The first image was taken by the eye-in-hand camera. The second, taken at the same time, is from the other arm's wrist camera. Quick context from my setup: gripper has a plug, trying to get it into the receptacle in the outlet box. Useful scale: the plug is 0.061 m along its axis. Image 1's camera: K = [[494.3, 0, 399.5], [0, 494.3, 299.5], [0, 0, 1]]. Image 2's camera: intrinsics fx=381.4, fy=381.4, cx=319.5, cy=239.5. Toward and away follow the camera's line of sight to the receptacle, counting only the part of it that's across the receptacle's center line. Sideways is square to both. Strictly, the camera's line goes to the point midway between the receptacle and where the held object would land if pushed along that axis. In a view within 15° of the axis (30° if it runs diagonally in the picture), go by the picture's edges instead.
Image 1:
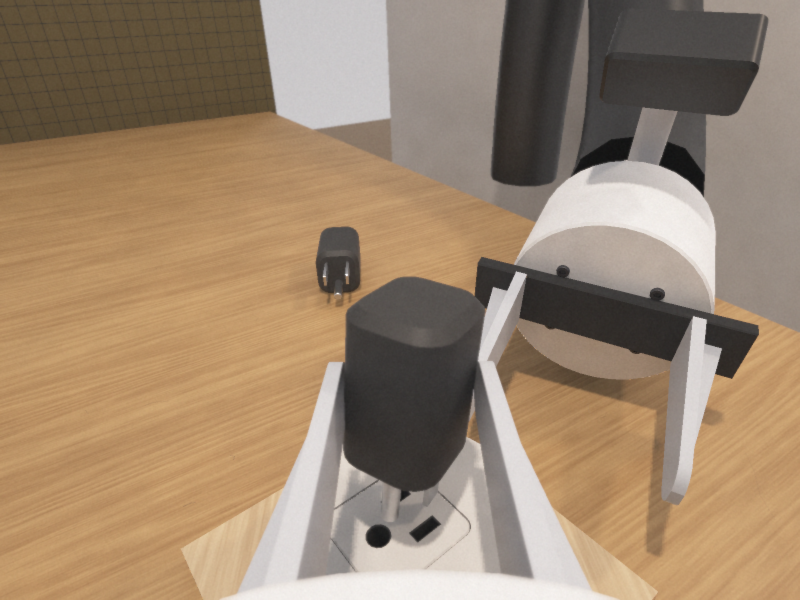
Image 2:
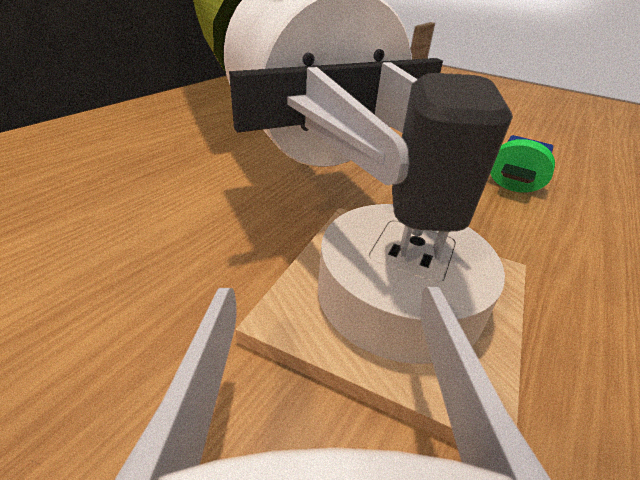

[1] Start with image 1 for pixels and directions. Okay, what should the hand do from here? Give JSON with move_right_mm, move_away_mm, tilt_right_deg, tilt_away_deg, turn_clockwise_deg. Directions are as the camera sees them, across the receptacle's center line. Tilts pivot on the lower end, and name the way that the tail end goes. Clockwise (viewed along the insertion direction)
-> {"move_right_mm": -1.7, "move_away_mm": -2.9, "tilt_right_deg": -6, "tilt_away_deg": -5, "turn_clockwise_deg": 21}
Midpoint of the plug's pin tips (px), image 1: (400, 501)
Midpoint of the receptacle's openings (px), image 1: (395, 523)
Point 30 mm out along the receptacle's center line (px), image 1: (391, 444)
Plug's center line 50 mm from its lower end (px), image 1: (414, 342)
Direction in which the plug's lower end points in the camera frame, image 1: [-0.06, 0.91, 0.42]
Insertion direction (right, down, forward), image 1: [0.03, 0.86, 0.51]
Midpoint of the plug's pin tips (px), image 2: (417, 243)
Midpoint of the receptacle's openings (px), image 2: (413, 248)
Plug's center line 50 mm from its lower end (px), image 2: (451, 125)
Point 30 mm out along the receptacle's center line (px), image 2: (431, 183)
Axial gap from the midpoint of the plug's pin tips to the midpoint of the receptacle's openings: 5.2 mm
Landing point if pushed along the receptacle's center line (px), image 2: (415, 253)
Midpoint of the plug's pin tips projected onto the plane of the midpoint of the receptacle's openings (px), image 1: (401, 513)
